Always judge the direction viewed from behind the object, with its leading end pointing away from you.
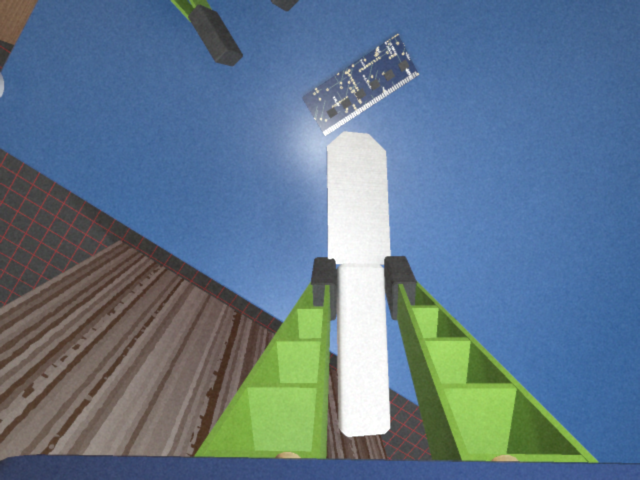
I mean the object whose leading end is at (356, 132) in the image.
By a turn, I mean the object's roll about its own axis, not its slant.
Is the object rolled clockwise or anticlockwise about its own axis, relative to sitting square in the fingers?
clockwise

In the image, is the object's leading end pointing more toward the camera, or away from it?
away
